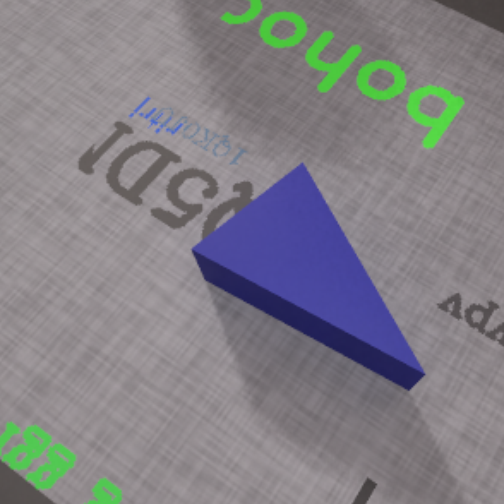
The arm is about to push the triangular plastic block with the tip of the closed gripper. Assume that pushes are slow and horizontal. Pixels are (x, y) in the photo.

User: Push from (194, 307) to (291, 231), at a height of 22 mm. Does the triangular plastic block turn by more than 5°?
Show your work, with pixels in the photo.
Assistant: In the photo, it goes mostly right.
The center of mass is at (303, 272). Projected to the push's height, it's at (303, 261).
The push's line passes above the center of mass.
Pushing right, above the center of mass, turns it clockwise.
Answer: Yes
